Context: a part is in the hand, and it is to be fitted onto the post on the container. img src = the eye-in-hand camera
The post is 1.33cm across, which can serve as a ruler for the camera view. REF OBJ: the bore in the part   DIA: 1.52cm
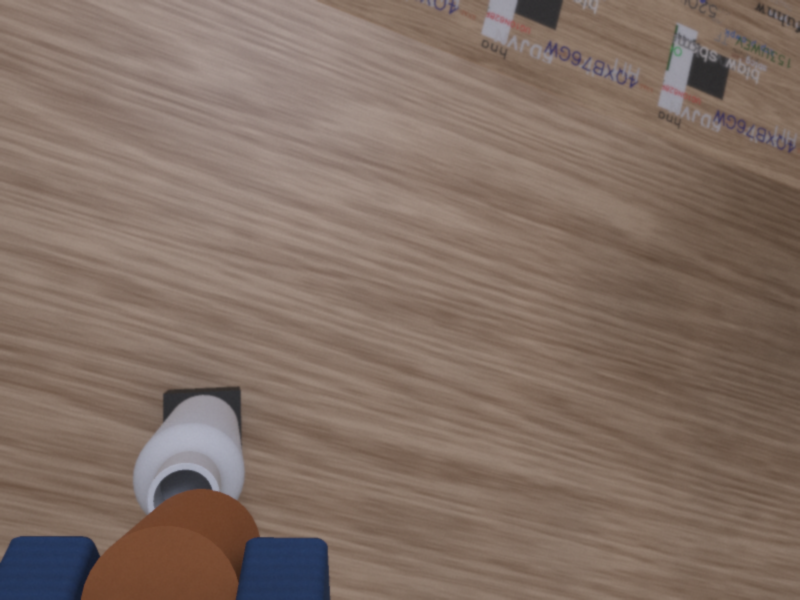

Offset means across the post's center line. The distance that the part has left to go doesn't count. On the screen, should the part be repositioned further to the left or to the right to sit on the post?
It should be repositioned further to the left.
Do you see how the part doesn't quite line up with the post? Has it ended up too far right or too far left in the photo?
It's ended up too far right.
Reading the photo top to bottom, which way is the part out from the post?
Toward the bottom
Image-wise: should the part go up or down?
Up
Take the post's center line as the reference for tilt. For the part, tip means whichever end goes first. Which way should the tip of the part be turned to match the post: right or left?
Left
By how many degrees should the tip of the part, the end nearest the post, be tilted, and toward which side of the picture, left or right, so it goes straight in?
9.0° to the left
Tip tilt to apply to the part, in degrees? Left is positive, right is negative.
+9.0°
